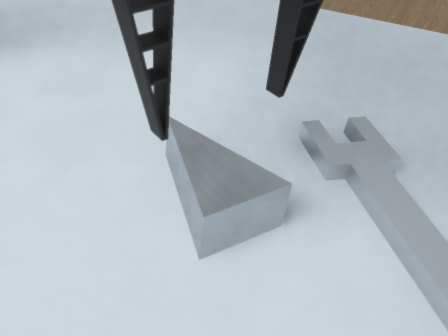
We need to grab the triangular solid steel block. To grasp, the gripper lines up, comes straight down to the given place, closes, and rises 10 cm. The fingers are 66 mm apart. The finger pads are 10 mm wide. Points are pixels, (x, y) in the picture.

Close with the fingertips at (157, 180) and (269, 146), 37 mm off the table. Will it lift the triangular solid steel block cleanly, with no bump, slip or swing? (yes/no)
no
